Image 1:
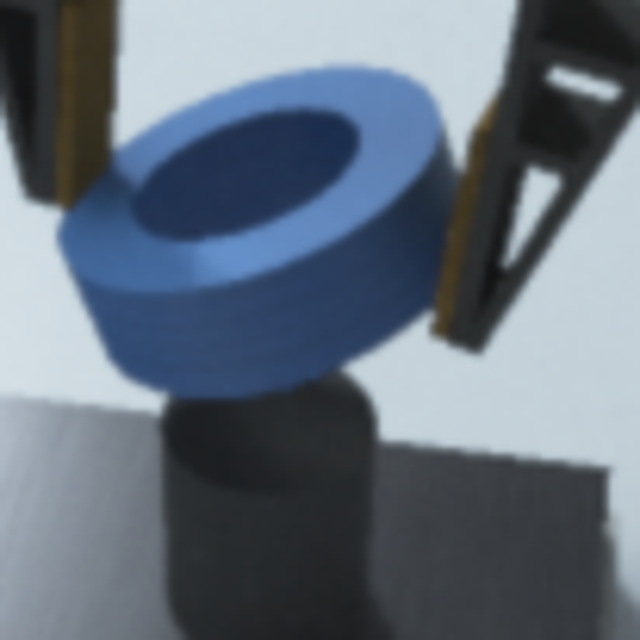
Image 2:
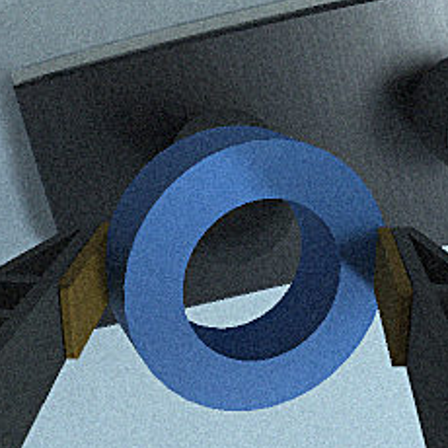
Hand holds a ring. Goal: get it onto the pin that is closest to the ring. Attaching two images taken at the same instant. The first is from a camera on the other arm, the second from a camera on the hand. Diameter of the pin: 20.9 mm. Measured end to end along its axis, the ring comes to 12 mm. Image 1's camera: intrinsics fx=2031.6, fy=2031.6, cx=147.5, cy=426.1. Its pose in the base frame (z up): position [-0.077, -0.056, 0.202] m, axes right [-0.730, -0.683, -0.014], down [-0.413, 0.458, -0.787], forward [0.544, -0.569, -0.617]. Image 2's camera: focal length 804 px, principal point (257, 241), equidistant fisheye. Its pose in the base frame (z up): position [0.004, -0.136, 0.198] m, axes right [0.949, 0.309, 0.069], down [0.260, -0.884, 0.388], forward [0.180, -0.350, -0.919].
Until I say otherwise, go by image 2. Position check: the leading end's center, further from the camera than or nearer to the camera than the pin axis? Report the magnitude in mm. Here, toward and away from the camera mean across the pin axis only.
Further, 3.7 mm
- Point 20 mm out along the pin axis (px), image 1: (271, 252)
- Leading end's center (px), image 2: (230, 255)
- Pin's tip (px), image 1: (268, 419)
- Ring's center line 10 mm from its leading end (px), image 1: (250, 187)
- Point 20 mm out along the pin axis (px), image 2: (231, 243)
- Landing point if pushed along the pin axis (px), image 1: (282, 395)
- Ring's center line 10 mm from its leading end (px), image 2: (259, 278)
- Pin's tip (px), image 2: (228, 200)

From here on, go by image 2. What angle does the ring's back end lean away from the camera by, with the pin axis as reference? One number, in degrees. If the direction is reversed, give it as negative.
0
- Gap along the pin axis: 14.3 mm
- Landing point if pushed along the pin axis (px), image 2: (229, 223)
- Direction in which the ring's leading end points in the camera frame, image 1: [0.34, 0.77, 0.53]
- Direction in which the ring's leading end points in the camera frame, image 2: [-0.39, -0.27, 0.88]
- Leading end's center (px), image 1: (285, 278)

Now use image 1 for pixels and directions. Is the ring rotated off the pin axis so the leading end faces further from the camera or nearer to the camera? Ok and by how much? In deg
Nearer, 6°

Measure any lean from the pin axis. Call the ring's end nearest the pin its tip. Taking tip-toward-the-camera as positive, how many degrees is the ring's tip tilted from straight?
6 degrees
